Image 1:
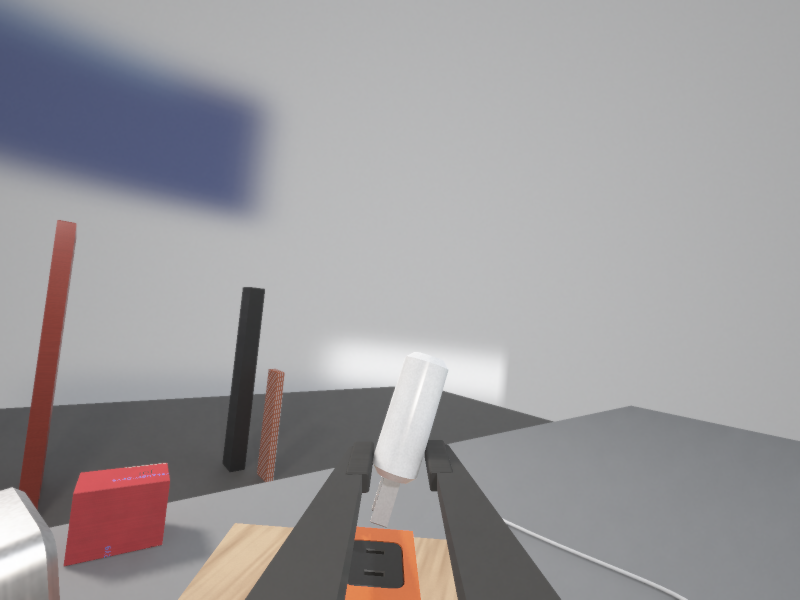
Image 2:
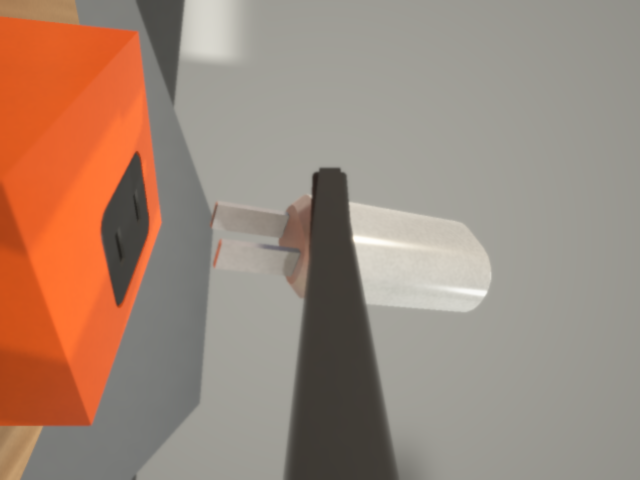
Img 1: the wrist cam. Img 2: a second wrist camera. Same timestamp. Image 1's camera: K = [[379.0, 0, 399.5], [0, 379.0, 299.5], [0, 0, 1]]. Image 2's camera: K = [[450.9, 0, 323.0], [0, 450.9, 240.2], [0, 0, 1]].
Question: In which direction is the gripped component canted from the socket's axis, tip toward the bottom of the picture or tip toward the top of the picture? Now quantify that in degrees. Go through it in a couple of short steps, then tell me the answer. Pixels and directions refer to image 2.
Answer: Tip at [214, 233]
50 mm back along its center line: [421, 260]
If it were straight, that would be at [452, 245]
The difference has a component of 18.0 px toward the bottom of the picture
At about 4.37 px/mm, that's 18.0 / 4.37 = 4.1 mm
Its rear end leans asin(4.1 / 50) = 5° that way, so its tip points toward the top of the picture
Final answer: 5 deg up

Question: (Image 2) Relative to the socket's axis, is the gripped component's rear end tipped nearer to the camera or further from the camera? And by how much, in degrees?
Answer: 15 deg further

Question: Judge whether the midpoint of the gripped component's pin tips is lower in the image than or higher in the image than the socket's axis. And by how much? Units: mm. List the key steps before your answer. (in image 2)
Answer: Tip at [214, 233], socket at [129, 226]
Gap along the axis ≈ 16.4 mm
Pushed straight in, it lands at [128, 228]
Its miss has a component of 1.8 px toward the bottom of the picture
Scale that way ≈ 5.12 px/mm
Offset = 1.8 / 5.12 = 0.4 mm
Final answer: 0.4 mm lower
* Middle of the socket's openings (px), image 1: [374, 561]
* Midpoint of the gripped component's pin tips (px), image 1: [378, 518]
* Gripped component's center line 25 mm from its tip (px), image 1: [399, 451]
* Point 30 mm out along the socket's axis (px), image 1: [382, 480]
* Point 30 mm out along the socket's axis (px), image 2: [282, 234]
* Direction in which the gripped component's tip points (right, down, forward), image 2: [-0.91, -0.13, -0.39]
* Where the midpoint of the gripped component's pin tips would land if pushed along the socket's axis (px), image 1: [374, 562]

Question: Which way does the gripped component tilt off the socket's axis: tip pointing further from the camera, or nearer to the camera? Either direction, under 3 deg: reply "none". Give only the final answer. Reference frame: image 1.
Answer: Nearer

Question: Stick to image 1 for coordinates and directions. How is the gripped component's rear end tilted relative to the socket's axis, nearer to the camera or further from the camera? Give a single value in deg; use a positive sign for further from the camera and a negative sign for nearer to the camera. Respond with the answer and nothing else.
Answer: 9
